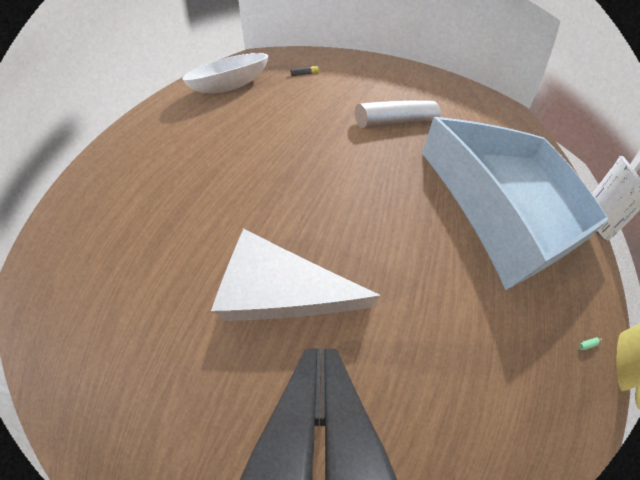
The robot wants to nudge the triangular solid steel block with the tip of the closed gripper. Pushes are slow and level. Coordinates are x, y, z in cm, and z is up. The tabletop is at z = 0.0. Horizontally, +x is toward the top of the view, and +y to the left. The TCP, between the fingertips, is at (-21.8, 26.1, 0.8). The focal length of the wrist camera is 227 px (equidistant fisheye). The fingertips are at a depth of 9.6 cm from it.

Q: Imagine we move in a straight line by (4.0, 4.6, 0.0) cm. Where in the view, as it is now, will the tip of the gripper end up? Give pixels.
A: (236, 272)

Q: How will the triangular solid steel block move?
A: It slides, and turns clockwise by about 30° (seen from above).
